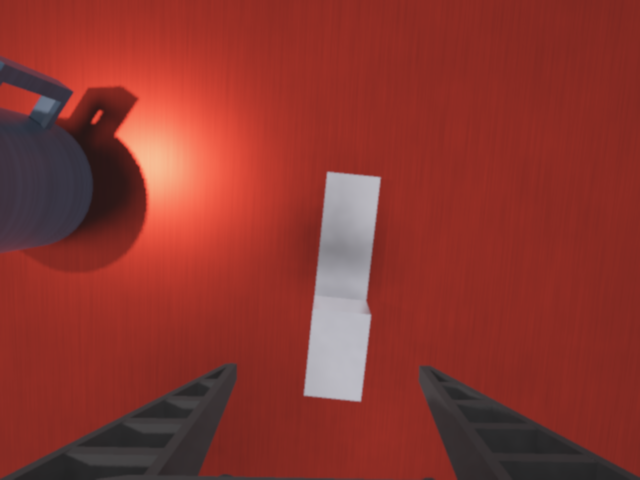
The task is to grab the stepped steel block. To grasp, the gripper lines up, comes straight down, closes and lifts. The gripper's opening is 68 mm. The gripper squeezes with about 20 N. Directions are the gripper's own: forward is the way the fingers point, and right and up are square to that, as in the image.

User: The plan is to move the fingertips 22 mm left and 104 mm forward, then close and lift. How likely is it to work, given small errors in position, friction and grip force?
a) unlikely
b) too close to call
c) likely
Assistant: a
